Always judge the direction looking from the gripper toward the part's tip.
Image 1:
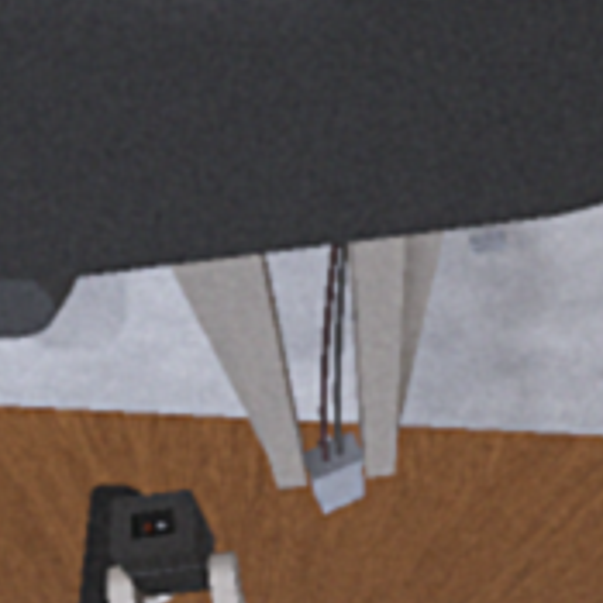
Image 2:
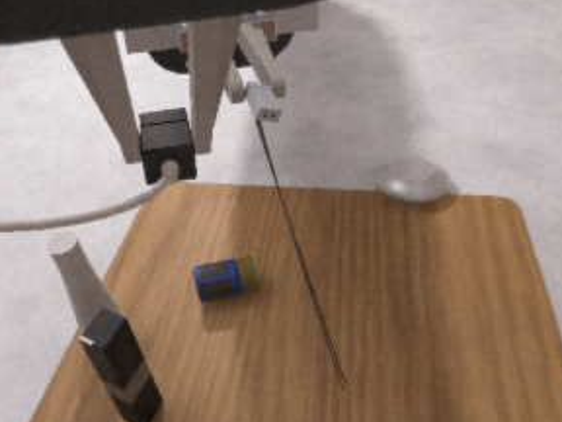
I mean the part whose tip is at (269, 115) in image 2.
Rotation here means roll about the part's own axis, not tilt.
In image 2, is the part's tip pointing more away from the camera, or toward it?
toward
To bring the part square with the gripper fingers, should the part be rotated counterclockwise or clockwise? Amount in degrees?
clockwise, 18°
